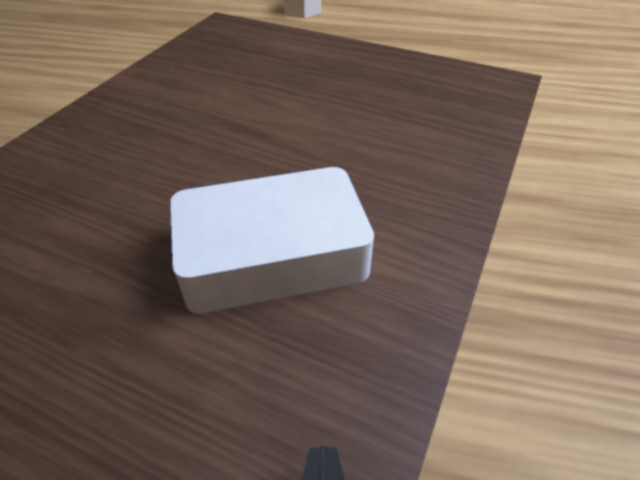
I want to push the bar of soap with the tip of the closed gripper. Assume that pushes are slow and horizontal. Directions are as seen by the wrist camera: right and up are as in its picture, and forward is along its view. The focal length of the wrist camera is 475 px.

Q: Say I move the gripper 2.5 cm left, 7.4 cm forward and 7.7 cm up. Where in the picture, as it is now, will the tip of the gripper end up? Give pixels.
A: (268, 226)

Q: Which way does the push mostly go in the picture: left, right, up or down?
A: up

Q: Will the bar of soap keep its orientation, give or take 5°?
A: Yes
